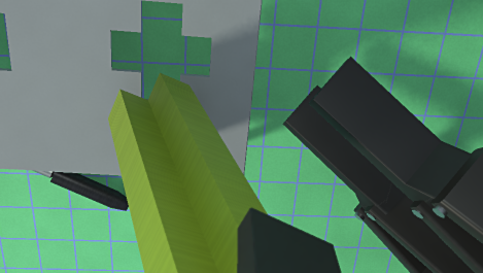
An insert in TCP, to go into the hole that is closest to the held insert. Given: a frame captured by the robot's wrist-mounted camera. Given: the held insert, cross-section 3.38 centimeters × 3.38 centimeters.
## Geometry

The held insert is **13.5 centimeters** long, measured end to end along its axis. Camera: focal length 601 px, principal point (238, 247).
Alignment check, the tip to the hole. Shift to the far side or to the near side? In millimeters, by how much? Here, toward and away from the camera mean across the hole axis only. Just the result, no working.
21.7 mm to the near side
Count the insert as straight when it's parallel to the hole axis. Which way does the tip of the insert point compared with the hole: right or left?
Left
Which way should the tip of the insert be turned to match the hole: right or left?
Right
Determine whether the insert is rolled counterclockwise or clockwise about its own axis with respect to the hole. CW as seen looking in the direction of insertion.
clockwise
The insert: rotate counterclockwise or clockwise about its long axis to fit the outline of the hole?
counterclockwise
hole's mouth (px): (161, 54)
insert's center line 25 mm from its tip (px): (167, 145)
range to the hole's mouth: 23.4 cm
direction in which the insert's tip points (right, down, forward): [-0.26, -0.54, 0.80]
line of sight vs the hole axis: 16.3°
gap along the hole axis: 8.2 mm
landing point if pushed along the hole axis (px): (157, 111)
